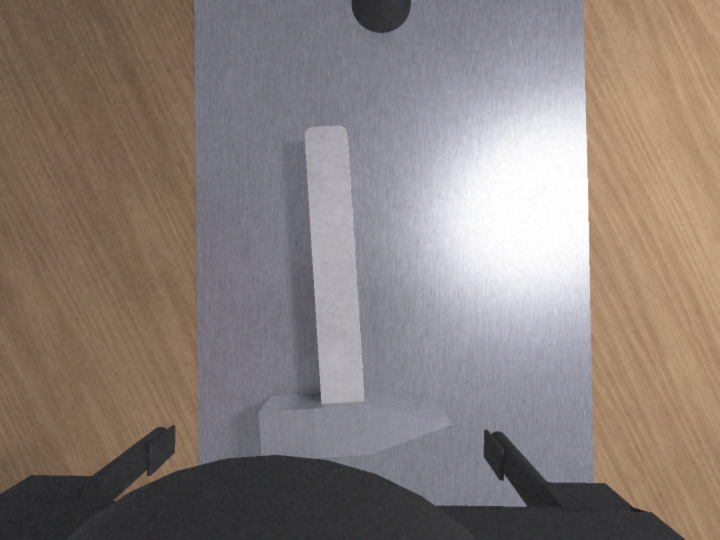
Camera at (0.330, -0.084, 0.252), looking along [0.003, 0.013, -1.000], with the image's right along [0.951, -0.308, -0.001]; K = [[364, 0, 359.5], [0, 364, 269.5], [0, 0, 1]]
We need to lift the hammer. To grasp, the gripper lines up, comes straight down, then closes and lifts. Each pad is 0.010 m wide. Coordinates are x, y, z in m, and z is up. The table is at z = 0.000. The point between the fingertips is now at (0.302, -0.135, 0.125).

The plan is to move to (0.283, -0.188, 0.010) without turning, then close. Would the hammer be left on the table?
Yes.
